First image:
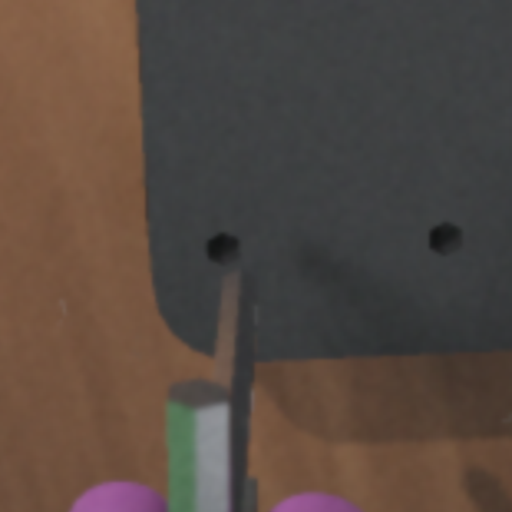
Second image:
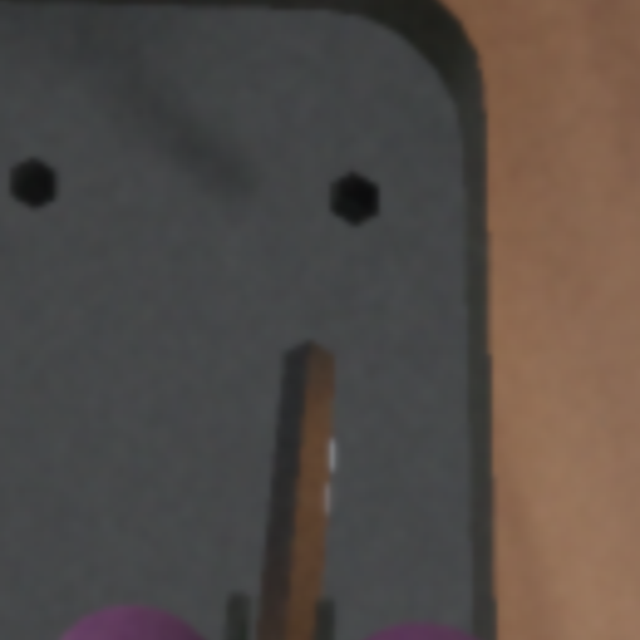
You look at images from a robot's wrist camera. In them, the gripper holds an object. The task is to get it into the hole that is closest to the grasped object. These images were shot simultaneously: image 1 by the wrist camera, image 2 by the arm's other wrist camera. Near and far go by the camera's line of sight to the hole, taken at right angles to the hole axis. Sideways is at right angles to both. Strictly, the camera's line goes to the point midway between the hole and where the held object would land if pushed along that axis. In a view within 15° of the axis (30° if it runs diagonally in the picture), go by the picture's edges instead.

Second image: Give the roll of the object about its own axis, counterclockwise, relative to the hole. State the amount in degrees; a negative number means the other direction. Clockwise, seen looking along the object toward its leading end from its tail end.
-2
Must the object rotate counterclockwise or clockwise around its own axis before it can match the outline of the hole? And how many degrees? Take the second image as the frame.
2 degrees counterclockwise
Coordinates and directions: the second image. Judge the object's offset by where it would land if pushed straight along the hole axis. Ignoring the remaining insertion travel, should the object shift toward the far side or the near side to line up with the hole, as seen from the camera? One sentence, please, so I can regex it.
It should shift toward the near side.
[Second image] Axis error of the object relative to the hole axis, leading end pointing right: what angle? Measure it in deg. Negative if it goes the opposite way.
-9
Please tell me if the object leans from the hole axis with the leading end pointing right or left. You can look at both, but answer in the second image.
left
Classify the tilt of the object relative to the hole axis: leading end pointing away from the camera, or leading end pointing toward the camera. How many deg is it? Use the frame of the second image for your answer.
1 degree toward
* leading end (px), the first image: (241, 285)
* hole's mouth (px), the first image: (223, 249)
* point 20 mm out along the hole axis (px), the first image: (240, 344)
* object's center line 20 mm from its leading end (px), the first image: (233, 379)
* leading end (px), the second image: (310, 366)
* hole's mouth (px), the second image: (354, 198)
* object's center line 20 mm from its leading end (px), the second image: (298, 511)
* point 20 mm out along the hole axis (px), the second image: (310, 283)
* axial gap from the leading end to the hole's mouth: 19.1 mm
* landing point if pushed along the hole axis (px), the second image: (352, 277)
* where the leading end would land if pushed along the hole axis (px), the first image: (224, 199)
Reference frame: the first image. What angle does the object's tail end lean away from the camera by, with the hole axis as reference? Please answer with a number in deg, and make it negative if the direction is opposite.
-6
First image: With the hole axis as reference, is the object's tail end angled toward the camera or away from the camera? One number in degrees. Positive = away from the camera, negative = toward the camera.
-6
